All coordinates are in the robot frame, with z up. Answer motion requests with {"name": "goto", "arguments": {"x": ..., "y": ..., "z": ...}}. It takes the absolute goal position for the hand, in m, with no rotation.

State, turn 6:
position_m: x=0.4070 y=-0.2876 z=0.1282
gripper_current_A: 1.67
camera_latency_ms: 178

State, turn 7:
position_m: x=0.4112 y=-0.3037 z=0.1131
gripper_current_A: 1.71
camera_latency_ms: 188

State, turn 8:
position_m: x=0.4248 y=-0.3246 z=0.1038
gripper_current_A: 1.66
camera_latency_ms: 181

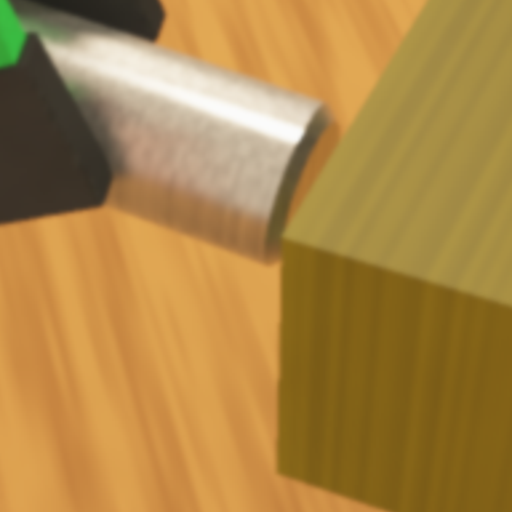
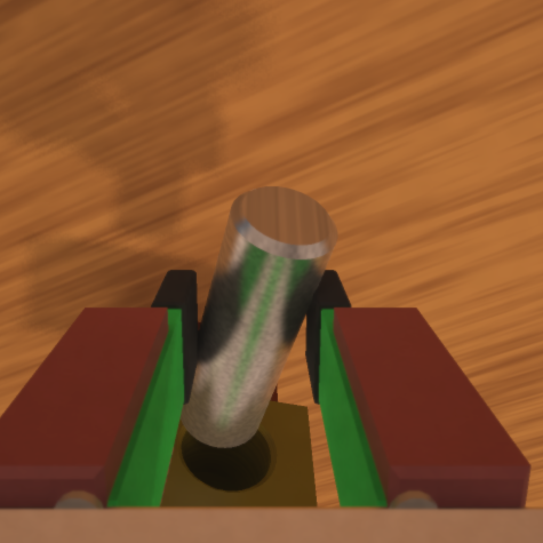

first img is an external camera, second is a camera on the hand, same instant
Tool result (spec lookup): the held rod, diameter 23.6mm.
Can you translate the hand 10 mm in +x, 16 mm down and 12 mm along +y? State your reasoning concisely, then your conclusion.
Now at x=0.4248 y=-0.3246 z=0.1038
Move by x=0.0100 y=0.0120 z=-0.0160
x: 0.4248 + 0.0100 = 0.4348
y: -0.3246 + 0.0120 = -0.3126
z: 0.1038 - 0.0160 = 0.0878
Final answer: {"name": "goto", "arguments": {"x": 0.4348, "y": -0.3126, "z": 0.0878}}
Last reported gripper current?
1.66 A
